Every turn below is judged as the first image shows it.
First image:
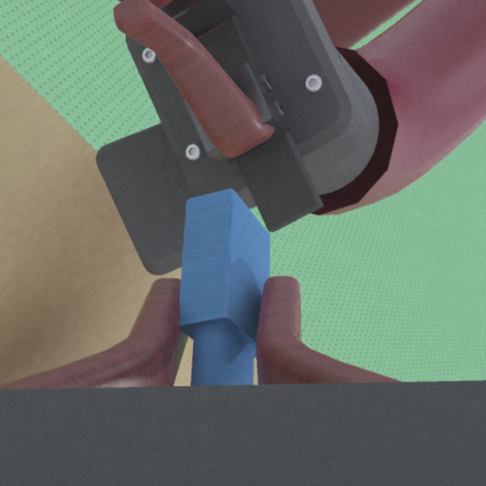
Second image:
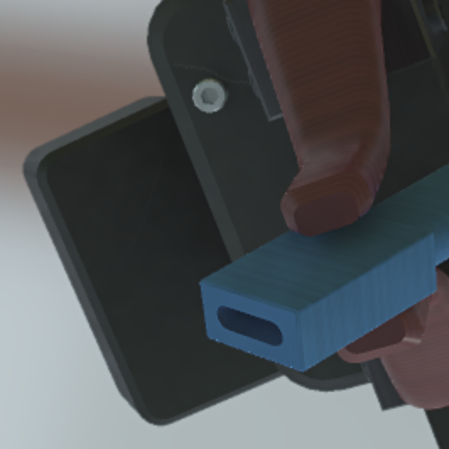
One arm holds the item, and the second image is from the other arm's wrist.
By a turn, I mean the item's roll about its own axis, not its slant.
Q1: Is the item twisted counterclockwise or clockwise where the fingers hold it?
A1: Counterclockwise
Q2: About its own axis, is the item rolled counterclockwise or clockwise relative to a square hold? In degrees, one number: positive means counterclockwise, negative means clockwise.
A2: 20.1
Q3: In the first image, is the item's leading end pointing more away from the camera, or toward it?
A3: Away
